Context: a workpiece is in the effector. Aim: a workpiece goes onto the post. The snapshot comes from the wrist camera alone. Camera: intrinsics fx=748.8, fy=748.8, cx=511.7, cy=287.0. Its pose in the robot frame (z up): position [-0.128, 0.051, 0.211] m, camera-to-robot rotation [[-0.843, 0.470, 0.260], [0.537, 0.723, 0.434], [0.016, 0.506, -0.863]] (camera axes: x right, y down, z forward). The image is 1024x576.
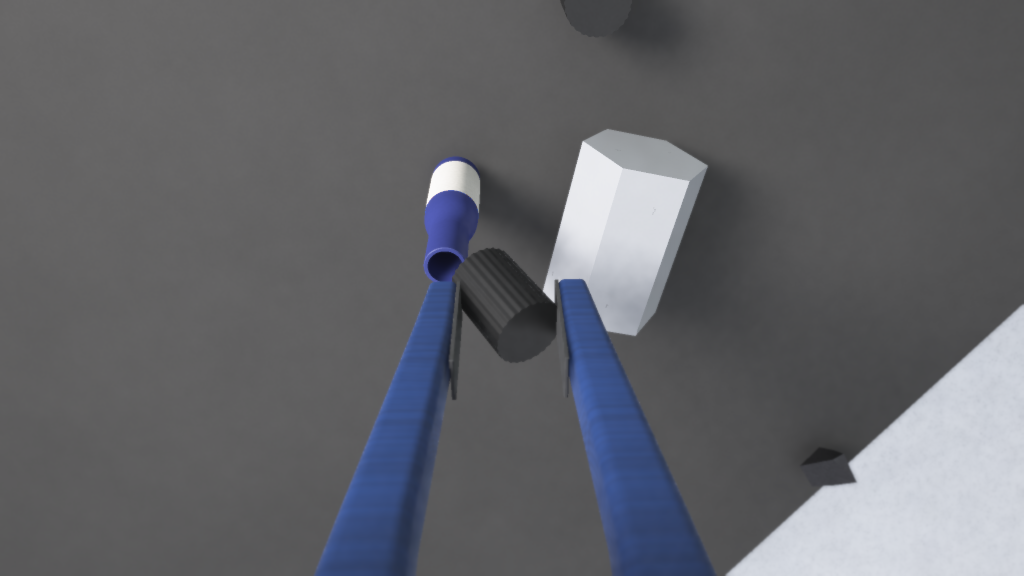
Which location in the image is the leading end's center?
[481, 277]
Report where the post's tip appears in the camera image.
[445, 266]
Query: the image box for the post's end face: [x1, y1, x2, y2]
[423, 247, 466, 285]
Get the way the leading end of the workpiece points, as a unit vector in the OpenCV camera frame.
[-0.51, -0.56, 0.65]
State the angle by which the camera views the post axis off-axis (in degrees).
29
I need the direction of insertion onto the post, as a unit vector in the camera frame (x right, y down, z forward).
[-0.02, -0.51, 0.86]
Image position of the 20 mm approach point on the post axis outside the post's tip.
[439, 311]
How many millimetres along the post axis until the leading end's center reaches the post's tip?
4.4 mm
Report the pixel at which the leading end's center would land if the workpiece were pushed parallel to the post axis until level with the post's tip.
[481, 268]
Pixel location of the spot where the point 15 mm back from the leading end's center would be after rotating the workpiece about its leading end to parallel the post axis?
[480, 311]
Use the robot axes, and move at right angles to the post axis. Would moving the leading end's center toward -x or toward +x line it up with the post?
+x
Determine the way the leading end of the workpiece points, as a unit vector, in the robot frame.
[0.33, -0.40, -0.85]
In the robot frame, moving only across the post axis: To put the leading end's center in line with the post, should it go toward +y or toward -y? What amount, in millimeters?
5.0 mm -y
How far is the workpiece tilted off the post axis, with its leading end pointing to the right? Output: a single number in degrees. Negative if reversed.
-31
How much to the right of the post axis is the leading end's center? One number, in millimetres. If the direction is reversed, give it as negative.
8.7
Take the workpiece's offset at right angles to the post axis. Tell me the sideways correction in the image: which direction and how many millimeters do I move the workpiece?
Left, 8.7 mm
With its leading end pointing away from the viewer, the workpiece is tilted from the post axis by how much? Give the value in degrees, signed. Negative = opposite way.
-7
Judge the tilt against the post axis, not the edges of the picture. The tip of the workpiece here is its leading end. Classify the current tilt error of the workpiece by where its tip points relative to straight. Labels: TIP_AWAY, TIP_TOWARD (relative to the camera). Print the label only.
TIP_TOWARD
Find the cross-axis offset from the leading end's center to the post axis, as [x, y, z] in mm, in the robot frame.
[7.1, -5.0, 0.0]
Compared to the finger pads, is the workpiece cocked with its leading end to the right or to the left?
Left
